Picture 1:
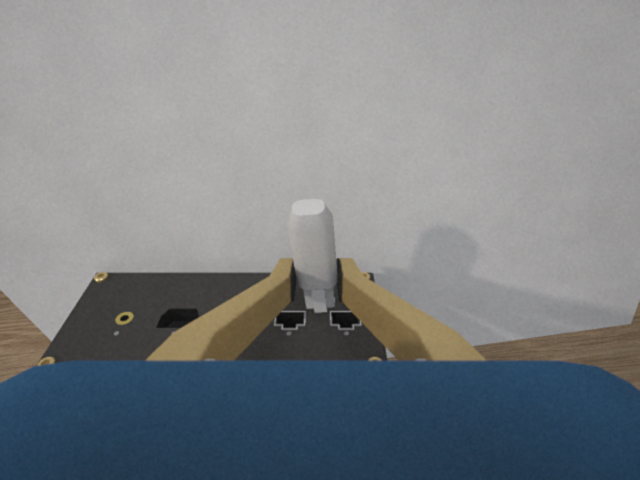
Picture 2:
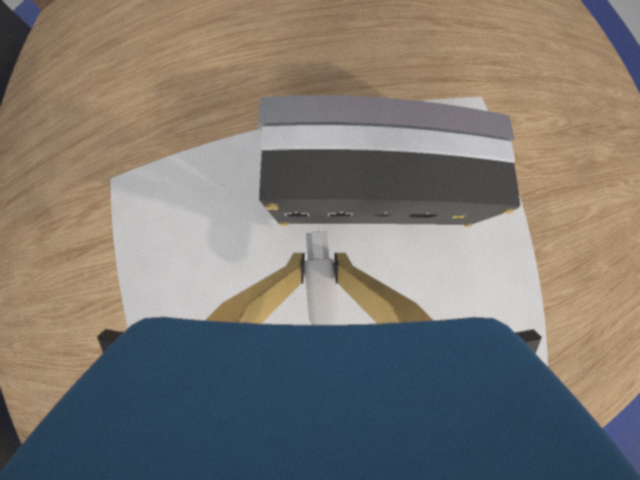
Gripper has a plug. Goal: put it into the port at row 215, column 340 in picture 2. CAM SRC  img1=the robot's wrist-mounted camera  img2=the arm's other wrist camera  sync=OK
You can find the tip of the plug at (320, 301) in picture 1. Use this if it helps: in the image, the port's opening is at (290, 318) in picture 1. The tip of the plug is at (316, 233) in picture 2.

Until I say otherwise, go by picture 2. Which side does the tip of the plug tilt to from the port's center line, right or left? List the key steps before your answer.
Tip at (316, 233)
30 mm back along its center line: (321, 288)
If it were straight, that would be at (316, 288)
The difference has a component of 5.0 px right
At about 1.86 px/mm, that's 5.0 / 1.86 = 2.7 mm
Its back end leans asin(2.7 / 30) = 5° that way, so its tip points left
=> Left

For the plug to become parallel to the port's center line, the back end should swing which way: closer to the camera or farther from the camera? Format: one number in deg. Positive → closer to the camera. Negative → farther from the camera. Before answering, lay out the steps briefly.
If it were straight, the plug would be seen about 82° from end-on
It's seen about 75° from end-on
Its back end leans 82 - 75 = 7° closer to the camera, so its tip points farther from the camera
=> -7
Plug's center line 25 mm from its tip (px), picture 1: (315, 261)
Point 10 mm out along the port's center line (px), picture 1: (289, 302)
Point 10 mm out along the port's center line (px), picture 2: (340, 232)
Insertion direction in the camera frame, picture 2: [0.00, -0.99, 0.11]
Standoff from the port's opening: 10.6 mm
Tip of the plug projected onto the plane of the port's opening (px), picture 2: (316, 214)
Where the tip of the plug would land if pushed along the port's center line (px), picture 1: (320, 318)

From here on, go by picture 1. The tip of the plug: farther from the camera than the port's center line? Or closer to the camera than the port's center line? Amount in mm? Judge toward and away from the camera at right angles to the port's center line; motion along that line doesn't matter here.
1.0 mm closer
